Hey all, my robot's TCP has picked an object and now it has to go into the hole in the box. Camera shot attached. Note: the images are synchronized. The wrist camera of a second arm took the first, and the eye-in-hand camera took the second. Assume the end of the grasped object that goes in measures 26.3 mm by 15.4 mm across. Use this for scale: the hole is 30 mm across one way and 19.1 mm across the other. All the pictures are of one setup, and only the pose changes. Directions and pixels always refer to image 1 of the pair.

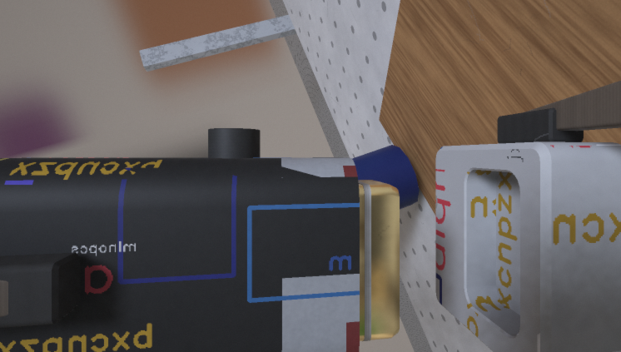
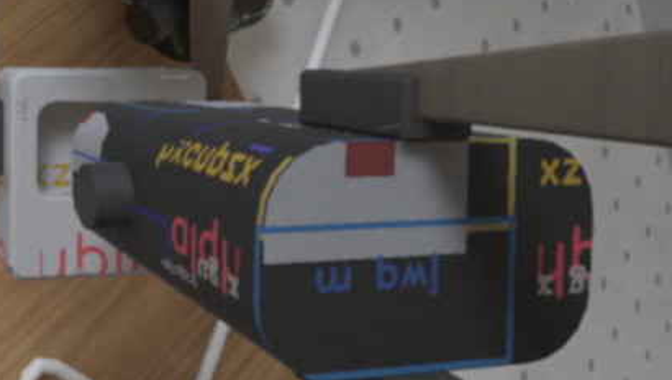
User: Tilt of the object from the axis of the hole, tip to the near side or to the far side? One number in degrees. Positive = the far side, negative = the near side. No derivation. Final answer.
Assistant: 0
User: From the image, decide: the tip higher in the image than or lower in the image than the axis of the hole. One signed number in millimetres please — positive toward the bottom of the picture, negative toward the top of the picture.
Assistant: 0
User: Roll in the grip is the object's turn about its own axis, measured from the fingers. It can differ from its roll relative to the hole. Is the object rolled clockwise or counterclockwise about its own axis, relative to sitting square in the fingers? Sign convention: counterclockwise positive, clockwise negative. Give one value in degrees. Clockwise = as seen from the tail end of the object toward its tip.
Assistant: 0
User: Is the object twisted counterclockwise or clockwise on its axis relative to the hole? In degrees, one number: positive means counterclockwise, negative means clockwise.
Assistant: 0
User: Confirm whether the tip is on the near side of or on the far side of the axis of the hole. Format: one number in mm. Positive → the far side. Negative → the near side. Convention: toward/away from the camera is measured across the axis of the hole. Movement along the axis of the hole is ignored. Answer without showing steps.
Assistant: -1
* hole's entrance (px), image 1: (488, 245)
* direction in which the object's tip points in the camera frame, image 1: [0.98, 0.00, 0.19]

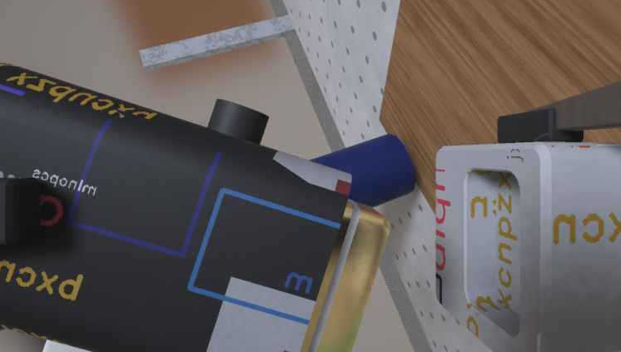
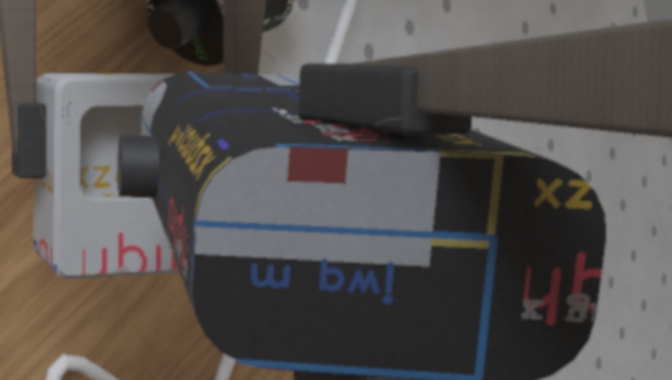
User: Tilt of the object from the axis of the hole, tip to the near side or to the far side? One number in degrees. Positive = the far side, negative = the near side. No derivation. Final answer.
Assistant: 0
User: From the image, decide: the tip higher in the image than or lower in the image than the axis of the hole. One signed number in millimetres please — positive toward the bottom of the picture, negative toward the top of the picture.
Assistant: +6
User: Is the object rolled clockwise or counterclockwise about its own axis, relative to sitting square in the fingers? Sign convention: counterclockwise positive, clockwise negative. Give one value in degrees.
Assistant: -1
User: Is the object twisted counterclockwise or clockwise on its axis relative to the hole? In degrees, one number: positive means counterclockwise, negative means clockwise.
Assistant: 0
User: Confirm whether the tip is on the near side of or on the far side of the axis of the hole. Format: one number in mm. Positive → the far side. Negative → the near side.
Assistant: -6
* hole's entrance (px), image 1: (488, 245)
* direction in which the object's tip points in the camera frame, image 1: [0.95, 0.31, 0.07]

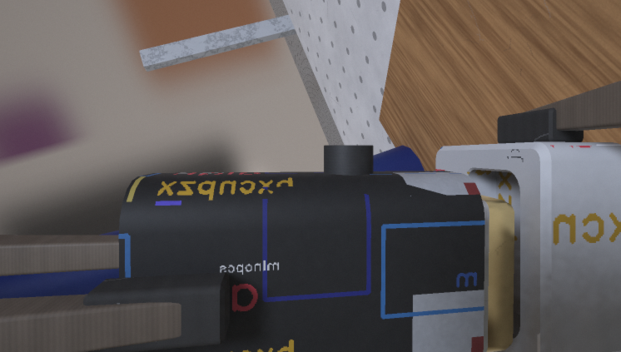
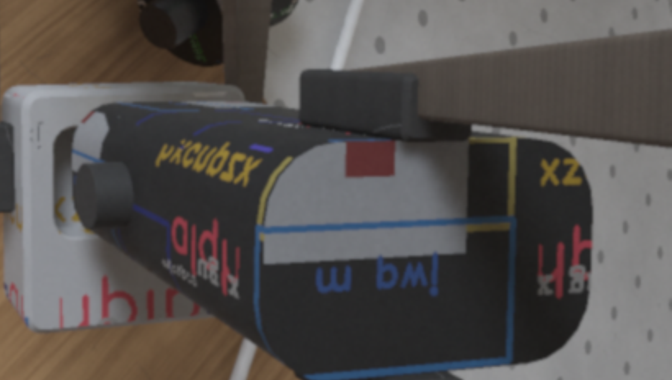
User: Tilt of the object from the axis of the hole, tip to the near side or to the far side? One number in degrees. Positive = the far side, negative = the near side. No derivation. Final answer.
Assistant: 0
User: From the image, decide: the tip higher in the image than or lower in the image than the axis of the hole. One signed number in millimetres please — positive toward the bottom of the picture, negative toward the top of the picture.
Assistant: +4
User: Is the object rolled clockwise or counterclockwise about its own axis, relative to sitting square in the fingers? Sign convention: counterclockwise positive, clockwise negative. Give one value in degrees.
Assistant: 0
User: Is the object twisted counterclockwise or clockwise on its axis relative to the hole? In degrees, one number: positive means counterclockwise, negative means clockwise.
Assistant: -1
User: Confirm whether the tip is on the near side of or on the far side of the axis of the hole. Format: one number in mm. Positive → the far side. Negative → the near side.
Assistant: -2
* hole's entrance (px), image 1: (488, 245)
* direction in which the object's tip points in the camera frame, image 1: [0.98, 0.00, 0.19]

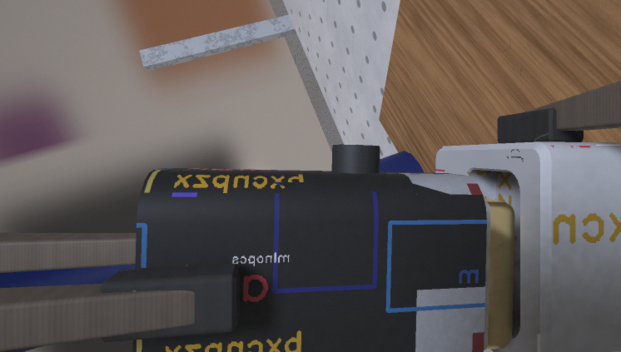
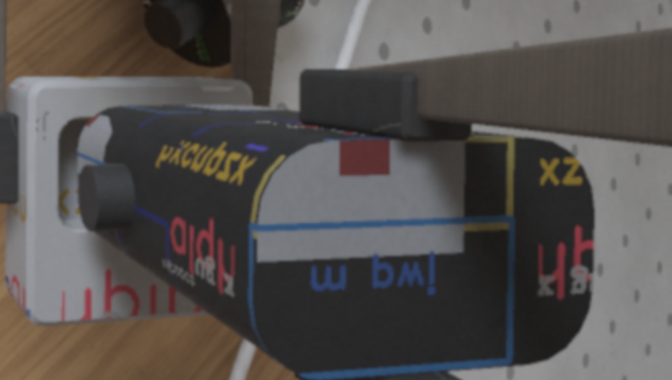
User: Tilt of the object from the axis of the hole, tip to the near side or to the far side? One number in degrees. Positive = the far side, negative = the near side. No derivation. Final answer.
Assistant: +1
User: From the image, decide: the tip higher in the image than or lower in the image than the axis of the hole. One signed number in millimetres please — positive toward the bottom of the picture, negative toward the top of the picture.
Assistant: +4
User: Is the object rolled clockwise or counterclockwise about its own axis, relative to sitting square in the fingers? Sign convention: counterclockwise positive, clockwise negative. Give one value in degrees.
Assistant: 0
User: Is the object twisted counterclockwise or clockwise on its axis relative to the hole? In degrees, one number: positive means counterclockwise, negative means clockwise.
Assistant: 0
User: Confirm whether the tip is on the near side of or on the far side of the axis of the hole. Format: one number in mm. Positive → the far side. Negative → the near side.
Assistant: 0
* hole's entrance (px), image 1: (488, 245)
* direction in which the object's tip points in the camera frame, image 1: [0.98, 0.03, 0.20]
